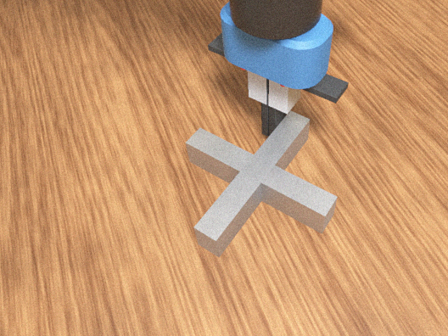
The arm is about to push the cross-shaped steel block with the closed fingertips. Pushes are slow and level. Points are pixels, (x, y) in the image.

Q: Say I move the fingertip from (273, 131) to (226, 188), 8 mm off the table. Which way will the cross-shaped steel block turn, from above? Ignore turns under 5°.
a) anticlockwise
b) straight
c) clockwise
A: a

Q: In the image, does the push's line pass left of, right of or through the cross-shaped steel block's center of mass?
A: Left of it

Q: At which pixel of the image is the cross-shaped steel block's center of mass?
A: (257, 178)

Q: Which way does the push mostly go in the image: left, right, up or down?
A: down
